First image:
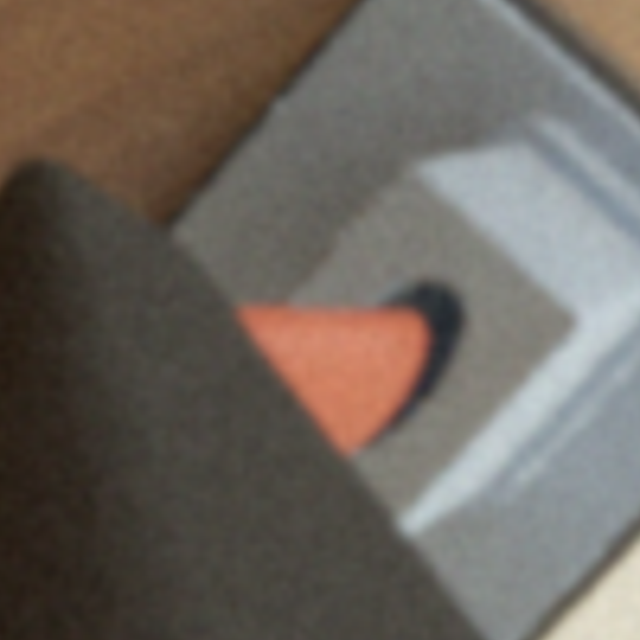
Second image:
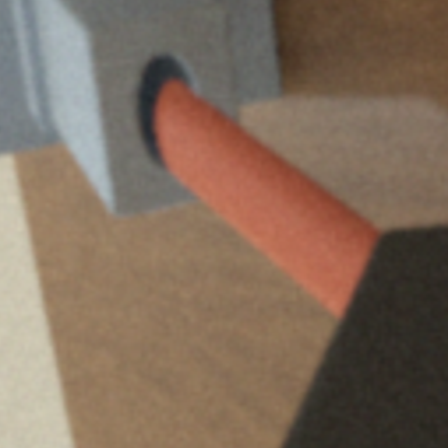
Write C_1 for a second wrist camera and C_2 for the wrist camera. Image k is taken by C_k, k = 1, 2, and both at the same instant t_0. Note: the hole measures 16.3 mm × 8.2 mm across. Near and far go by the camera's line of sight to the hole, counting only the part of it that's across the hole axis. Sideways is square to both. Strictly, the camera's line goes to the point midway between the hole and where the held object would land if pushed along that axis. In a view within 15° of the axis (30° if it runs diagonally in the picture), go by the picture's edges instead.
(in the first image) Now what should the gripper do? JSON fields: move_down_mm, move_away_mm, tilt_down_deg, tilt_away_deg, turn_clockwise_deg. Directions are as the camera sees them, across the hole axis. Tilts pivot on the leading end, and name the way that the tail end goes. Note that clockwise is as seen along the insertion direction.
{"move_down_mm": -0.8, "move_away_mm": 0.0, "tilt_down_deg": 7, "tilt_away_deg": -1, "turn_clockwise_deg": 3}
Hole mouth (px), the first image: (383, 366)
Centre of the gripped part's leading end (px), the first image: (358, 388)
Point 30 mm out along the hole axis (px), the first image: (276, 413)
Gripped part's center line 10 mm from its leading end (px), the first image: (314, 390)
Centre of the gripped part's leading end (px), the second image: (181, 131)
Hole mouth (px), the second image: (169, 112)
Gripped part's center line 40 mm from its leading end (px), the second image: (319, 242)
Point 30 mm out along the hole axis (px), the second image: (234, 187)
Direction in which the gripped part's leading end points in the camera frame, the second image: [-0.49, -0.28, 0.83]
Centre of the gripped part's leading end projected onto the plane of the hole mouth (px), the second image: (164, 111)
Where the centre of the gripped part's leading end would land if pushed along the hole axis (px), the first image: (387, 375)

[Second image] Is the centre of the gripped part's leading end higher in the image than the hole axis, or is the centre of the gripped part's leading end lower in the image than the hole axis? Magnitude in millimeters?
Higher, 0.2 mm
